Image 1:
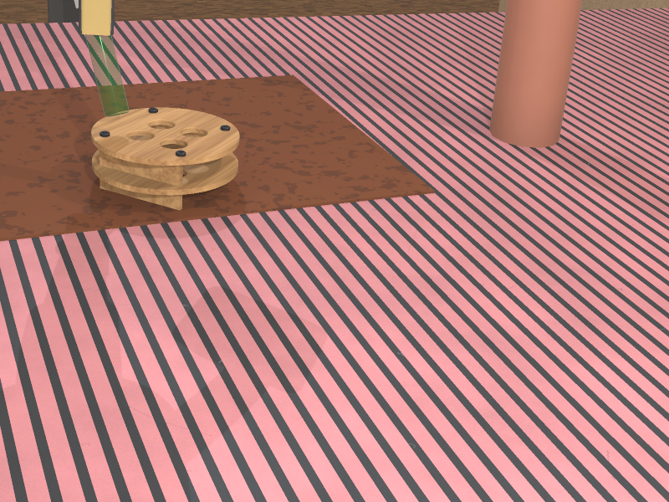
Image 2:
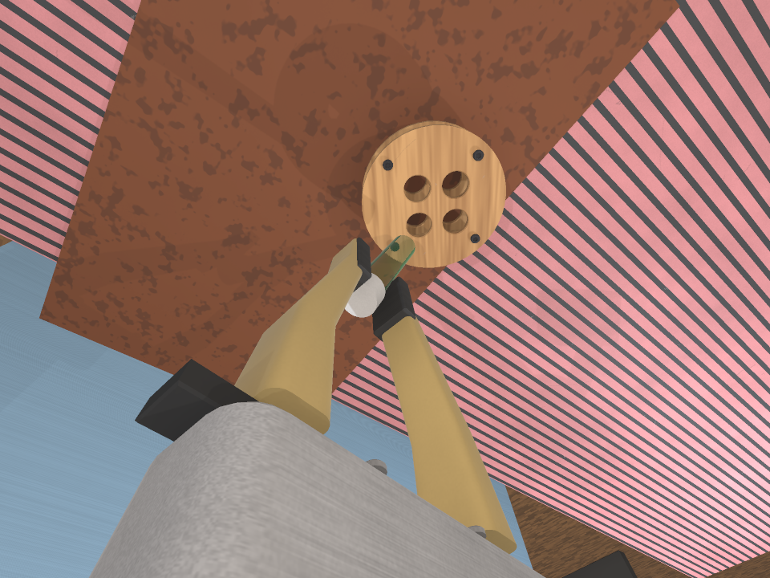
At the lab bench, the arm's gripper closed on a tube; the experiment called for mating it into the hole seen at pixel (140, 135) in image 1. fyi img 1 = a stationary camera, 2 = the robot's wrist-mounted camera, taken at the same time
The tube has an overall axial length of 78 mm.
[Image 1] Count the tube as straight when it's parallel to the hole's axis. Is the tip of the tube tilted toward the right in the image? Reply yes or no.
yes

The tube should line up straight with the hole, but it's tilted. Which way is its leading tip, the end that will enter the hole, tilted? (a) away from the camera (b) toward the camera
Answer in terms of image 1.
b
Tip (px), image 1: (117, 114)
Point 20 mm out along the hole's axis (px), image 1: (140, 104)
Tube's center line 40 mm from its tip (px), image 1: (101, 49)
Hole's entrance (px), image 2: (418, 225)
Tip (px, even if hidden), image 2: (404, 246)
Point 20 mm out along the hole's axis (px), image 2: (422, 237)
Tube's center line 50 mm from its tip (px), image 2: (378, 276)
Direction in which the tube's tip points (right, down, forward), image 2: [0.32, -0.42, 0.85]
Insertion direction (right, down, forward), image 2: [-0.03, -0.51, 0.86]
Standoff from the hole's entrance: 13.2 mm
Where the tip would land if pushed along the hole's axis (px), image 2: (402, 238)
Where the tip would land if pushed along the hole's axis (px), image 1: (117, 134)
